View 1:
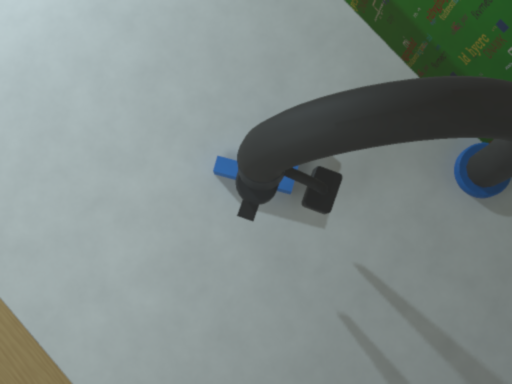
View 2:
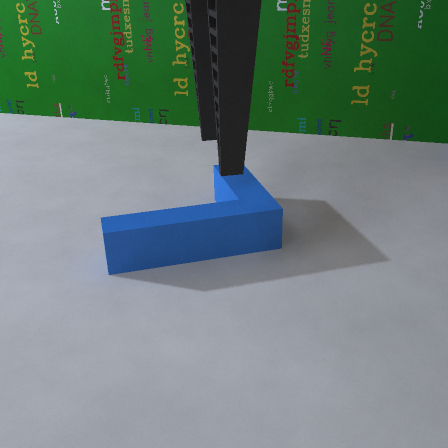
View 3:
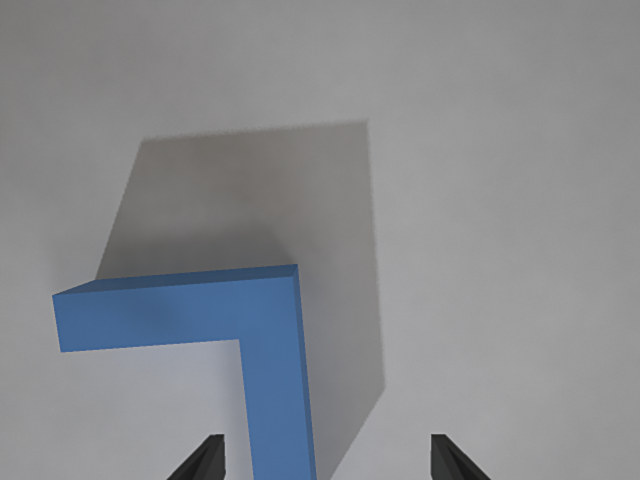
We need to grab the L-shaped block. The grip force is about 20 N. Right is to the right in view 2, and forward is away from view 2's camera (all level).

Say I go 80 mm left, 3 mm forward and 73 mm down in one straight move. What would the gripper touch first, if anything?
Nothing
